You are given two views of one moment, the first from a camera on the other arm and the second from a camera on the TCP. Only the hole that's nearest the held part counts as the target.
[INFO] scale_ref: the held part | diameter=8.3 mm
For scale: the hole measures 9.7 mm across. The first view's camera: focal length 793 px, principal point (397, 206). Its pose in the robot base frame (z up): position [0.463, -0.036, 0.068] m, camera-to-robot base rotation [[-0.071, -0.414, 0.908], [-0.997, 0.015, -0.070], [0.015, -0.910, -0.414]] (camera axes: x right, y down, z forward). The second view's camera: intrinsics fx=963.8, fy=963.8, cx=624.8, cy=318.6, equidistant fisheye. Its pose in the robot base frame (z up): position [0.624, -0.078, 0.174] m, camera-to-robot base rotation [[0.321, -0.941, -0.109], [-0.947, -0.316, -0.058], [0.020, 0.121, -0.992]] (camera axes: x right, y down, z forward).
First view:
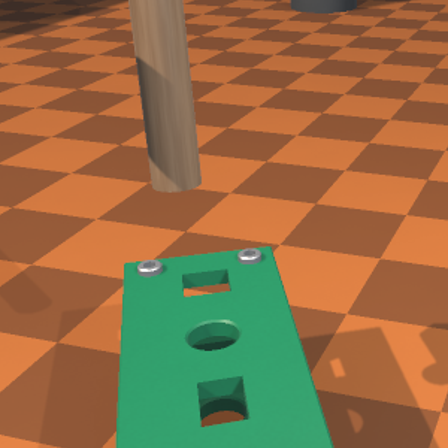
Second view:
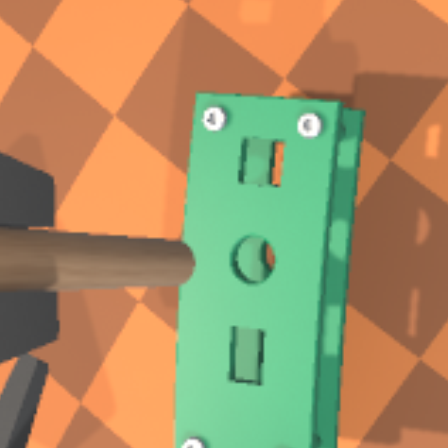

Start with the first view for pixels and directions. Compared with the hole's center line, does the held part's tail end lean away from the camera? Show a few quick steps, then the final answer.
Tip at (177, 184)
30 mm back along its center line: (156, 5)
If it were straight, that would be at (157, 7)
The difference has a component of 2.6 px away from the camera
At about 1.15 px/mm, that's 2.6 / 1.15 = 2.3 mm
Its tail end leans asin(2.3 / 30) = 4° that way, so its tip points toward the camera
Answer: Yes
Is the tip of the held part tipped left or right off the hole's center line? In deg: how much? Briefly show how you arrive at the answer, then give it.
Tip at (177, 184)
30 mm back along its center line: (156, 5)
If it were straight, that would be at (157, 7)
The difference has a component of 1.6 px left
At about 6.59 px/mm, that's 1.6 / 6.59 = 0.2 mm
Its tail end leans asin(0.2 / 30) = 0° that way
Answer: 0°
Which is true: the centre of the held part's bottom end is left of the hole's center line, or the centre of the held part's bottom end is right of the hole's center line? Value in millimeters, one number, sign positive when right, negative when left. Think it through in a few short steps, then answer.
Tip at (177, 184), hole at (213, 334)
Gap along the axis ≈ 30.6 mm
Pushed straight in, it lands at (193, 334)
Its miss has a component of 20.0 px left
Scale that way ≈ 5.49 px/mm
Offset = 20.0 / 5.49 = 3.6 mm
Answer: -3.6
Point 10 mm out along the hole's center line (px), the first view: (209, 288)
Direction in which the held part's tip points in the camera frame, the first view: [0.01, 0.94, 0.35]
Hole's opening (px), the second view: (252, 259)
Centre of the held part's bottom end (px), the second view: (174, 263)
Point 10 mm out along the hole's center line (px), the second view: (234, 262)
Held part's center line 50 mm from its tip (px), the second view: (17, 260)
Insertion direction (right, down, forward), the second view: [-0.02, -0.12, 0.99]
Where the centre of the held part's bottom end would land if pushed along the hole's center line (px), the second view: (236, 253)
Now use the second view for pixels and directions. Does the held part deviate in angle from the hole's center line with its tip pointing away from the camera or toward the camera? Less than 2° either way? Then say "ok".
ok
